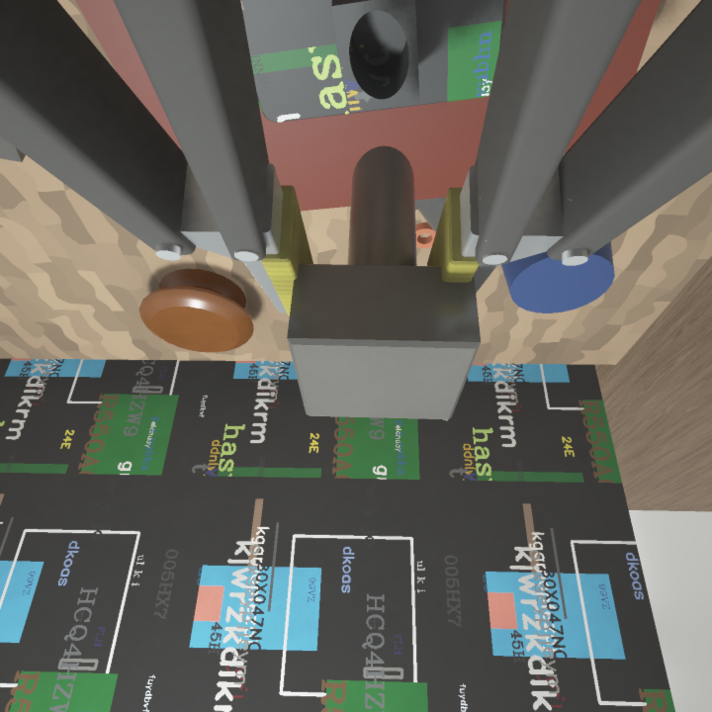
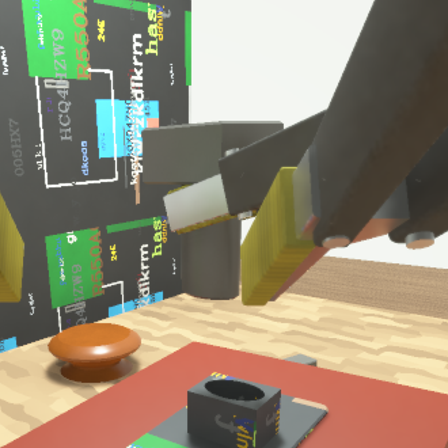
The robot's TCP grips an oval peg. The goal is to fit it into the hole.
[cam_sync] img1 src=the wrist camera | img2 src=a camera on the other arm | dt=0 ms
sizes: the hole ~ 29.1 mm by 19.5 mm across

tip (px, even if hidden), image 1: [382, 183]
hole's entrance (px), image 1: [379, 58]
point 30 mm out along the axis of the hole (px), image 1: [378, 116]
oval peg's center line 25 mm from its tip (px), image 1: [382, 244]
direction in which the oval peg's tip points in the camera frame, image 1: [0.03, -0.87, 0.49]
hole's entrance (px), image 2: [233, 389]
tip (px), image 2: [209, 293]
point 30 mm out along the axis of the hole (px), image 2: [235, 328]
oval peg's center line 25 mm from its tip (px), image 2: [210, 237]
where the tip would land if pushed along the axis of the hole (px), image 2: [208, 383]
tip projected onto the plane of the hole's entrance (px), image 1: [382, 95]

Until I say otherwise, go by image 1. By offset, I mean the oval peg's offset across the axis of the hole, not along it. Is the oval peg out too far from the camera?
Yes

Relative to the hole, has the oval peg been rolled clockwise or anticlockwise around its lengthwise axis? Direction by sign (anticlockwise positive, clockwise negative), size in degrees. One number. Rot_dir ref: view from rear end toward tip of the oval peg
-8

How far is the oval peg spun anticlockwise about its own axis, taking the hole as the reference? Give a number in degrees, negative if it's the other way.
-8

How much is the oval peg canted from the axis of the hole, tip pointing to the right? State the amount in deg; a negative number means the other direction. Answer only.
0

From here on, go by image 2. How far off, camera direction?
6.5 mm too far from the camera.

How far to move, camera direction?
6.5 mm toward the camera.

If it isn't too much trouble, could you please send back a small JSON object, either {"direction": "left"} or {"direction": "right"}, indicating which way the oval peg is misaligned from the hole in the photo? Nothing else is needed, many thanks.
{"direction": "left"}
